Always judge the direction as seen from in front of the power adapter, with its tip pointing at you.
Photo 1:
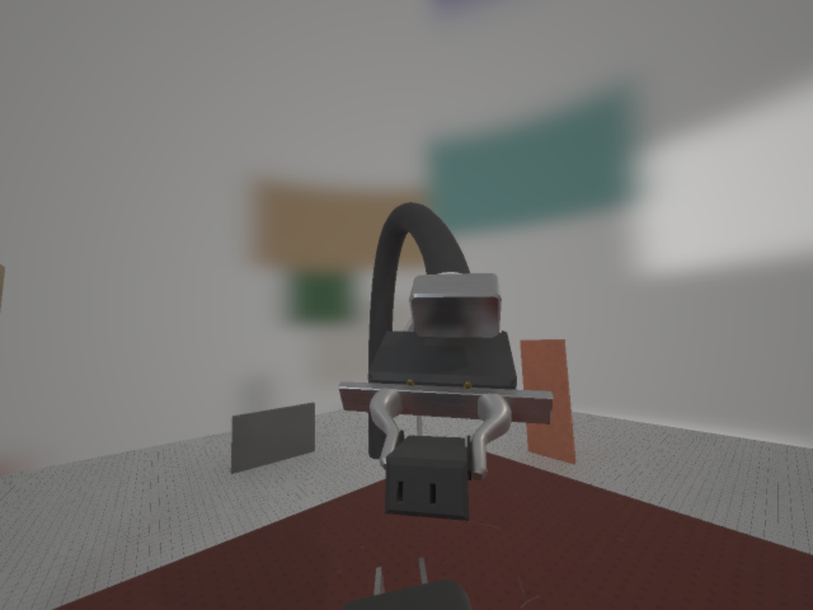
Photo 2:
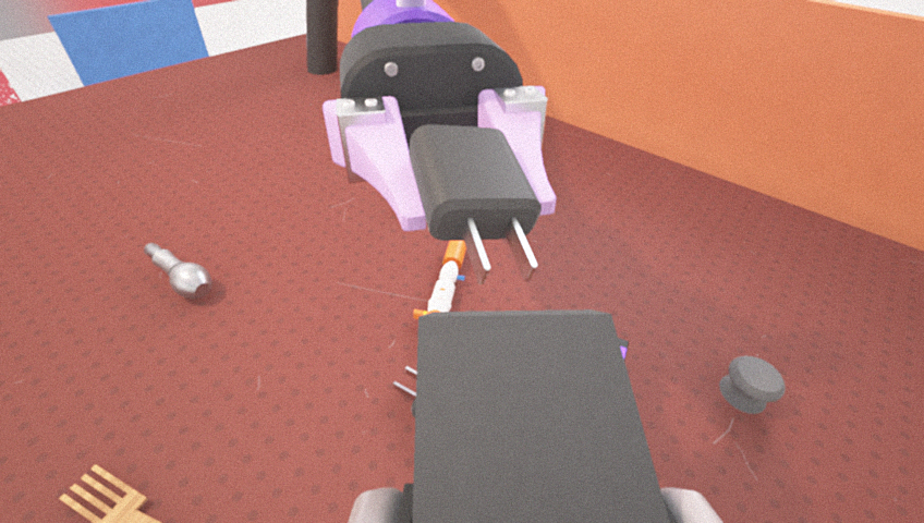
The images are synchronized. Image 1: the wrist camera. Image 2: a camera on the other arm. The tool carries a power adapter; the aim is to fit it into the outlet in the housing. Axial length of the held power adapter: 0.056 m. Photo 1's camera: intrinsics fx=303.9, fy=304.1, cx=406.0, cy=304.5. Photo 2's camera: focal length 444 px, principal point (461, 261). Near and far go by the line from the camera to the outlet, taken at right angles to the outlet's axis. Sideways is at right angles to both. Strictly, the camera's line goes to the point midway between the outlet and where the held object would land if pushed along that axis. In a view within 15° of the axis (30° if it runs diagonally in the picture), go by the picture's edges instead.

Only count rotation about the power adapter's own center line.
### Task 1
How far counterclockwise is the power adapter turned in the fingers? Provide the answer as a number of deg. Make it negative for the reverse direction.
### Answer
-9.5
